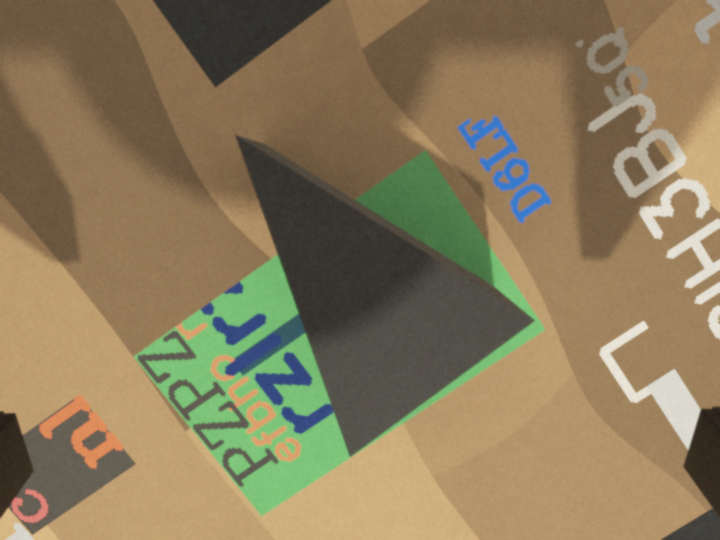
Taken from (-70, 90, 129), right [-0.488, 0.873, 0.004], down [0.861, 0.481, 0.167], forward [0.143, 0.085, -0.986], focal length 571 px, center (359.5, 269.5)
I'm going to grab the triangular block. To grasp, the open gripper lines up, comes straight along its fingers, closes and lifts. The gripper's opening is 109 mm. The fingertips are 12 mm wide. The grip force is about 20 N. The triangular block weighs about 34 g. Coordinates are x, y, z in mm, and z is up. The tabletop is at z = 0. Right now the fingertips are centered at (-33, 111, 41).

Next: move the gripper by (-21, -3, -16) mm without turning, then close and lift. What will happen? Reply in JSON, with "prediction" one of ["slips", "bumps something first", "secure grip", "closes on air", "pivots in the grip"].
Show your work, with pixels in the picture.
Open fingertips: (108, 301) and (693, 298)
Their height above the table: 25 mm
Way in: clear.
The fingers overlap it by 8 mm from their tips.
Width at the pads: 43 mm
Once gripped, the pads press on it about 10° from head-on.
Weight: about 34 g
Center of mass: (373, 291)
The pads can hold that.
Answer: {"prediction": "secure grip"}

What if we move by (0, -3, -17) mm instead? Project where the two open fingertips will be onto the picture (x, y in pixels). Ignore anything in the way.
(63, 392) and (625, 389)
